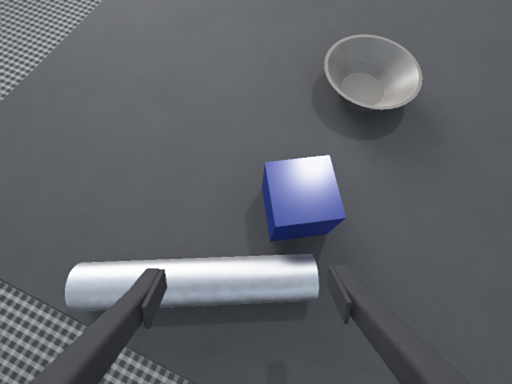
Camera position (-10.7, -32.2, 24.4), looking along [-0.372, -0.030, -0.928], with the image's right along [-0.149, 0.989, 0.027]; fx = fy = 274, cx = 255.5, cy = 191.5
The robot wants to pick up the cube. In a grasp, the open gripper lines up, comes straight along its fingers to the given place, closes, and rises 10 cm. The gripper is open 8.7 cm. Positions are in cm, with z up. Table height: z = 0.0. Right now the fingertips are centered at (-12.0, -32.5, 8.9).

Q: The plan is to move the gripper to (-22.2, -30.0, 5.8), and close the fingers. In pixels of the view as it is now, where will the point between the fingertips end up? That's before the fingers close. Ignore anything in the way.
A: (299, 149)

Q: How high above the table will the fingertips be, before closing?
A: 5.8 cm

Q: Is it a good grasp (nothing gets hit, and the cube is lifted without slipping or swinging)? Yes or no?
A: No

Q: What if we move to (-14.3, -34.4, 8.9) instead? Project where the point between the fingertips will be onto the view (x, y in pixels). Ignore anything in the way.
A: (220, 229)

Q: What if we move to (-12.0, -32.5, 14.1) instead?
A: (247, 263)

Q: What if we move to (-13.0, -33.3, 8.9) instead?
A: (235, 254)

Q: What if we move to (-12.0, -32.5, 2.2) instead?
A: (247, 283)

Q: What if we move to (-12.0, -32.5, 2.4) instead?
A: (247, 283)

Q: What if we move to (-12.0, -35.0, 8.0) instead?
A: (204, 270)

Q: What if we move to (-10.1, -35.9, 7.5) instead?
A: (182, 303)

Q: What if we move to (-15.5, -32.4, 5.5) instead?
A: (256, 229)
